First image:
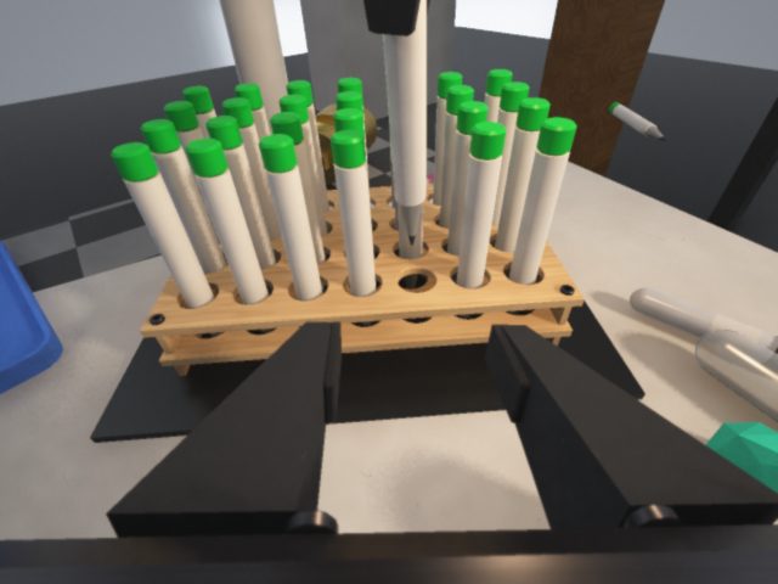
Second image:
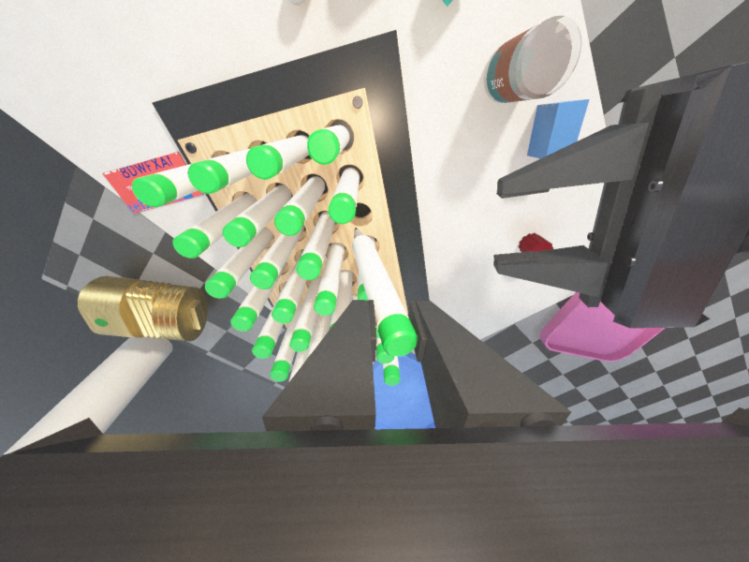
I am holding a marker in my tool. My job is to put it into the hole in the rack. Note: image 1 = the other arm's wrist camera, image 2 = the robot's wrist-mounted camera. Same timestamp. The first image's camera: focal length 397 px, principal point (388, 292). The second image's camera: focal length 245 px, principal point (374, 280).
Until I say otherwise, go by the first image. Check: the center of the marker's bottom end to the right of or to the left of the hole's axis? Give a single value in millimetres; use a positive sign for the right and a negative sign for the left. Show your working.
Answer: Leading end at (412, 244), hole at (416, 279)
Gap along the axis ≈ 17.7 mm
Pushed straight in, it lands at (411, 275)
Its miss has a component of 4.7 px to the left
Scale that way ≈ 2.16 px/mm
Offset = 4.7 / 2.16 = 2.2 mm
Answer: -2.2
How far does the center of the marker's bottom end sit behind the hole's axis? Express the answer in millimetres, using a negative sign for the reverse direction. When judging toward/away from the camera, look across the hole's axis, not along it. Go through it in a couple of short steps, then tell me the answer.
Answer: The first image: leading end at (412, 244), hole at (416, 279)
The second image: leading end at (355, 228), hole at (359, 215)
Let g be the gap along the axis, d the offset away from the first image's camera, and s the offset to the right in the first image
s ≈ -2.2 mm
In the first image it looks 15.2 mm out along the axis: 0.77 g + 0.63 d = 15.2
In the second image it looks -2.0 mm across the axis (right is positive): -0.98 d - 0.2 s = -2.0
Solving: g = 17.7 mm, d = 2.5 mm
Answer: 2.5
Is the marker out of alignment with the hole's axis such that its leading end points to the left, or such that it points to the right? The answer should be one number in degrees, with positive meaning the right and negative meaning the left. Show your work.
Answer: Leading end at (412, 244)
50 mm back along its center line: (408, 138)
If it were straight, that would be at (412, 126)
The difference has a component of 4.1 px to the left
At about 2.9 px/mm, that's 4.1 / 2.9 = 1.4 mm
Its rear end leans asin(1.4 / 50) = 2° that way, so its leading end points to the right
Answer: 2
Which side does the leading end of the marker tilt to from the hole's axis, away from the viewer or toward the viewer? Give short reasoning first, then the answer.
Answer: If it were straight, the marker would be seen about 56° from end-on
It's seen about 45° from end-on
Its rear end leans 56 - 45 = 11° toward the viewer, so its leading end points away from the viewer
Answer: Away
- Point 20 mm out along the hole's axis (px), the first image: (417, 243)
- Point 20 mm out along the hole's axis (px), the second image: (358, 226)
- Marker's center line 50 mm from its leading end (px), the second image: (370, 265)
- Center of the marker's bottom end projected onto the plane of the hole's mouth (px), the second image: (356, 219)
